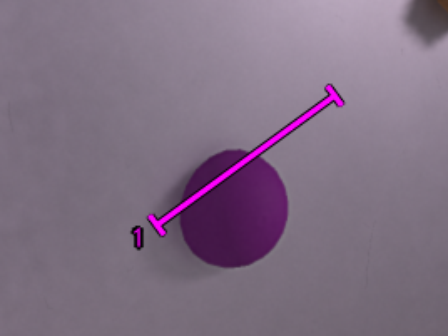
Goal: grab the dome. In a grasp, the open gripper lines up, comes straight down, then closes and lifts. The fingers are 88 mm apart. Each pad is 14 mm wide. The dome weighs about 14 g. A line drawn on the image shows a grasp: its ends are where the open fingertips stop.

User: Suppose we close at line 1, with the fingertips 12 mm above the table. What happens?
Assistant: It slips out as the fingers close.
